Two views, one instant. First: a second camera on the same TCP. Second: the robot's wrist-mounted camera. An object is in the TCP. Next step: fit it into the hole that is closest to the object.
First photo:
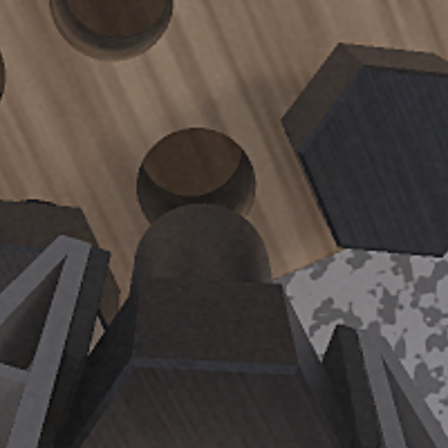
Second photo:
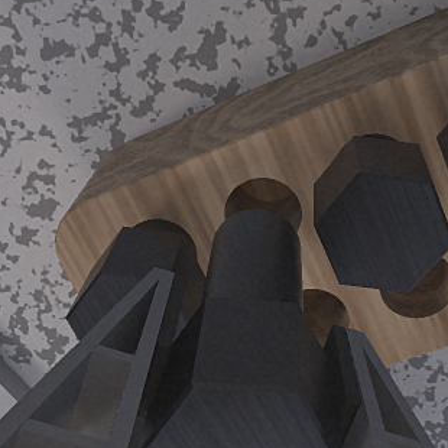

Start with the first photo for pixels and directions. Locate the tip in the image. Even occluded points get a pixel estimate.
[201, 266]

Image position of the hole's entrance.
[196, 186]

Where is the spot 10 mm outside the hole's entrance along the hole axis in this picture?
[199, 205]

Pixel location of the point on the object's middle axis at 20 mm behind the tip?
[202, 324]

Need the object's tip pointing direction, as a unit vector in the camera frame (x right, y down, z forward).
[-0.03, -0.26, 0.97]

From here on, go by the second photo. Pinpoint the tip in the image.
[256, 247]

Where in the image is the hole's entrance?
[263, 214]

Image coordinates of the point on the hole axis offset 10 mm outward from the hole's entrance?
[260, 234]

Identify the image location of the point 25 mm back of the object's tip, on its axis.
[251, 319]

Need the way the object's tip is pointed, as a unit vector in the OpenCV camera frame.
[0.03, -0.43, 0.90]

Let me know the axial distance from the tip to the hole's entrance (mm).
23.7

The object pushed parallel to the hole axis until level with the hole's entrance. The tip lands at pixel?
[264, 197]

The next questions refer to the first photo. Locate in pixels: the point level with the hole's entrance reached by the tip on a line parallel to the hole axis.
[194, 214]

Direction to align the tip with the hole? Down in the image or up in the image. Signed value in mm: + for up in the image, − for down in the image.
3.6

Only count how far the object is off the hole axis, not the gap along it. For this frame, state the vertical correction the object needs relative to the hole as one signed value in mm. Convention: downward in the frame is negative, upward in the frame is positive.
+3.6 mm

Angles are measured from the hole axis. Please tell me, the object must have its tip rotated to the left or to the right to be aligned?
To the left.

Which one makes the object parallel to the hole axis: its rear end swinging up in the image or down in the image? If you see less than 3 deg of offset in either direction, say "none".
none
